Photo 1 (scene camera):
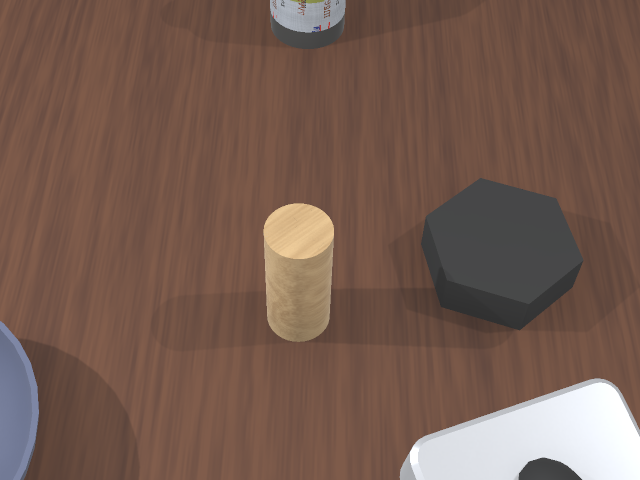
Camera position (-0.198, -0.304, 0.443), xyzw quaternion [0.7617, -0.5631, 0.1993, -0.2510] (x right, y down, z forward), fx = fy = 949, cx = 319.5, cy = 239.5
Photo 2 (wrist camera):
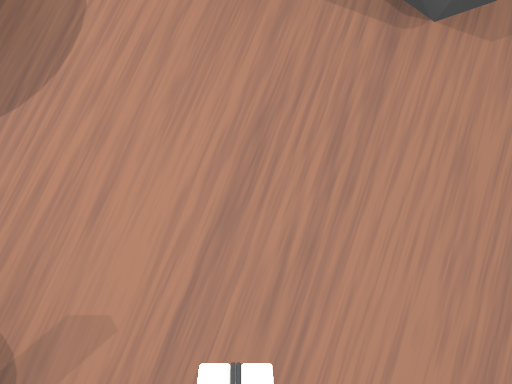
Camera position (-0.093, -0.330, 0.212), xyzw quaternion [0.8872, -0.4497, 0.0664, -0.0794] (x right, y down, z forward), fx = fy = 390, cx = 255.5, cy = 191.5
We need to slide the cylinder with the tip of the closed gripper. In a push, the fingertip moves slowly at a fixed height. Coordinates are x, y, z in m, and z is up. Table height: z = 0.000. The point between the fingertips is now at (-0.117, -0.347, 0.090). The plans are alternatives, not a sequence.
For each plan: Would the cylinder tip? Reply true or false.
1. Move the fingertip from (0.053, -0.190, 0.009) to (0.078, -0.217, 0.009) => false
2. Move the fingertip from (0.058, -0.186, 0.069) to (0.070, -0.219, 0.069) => true
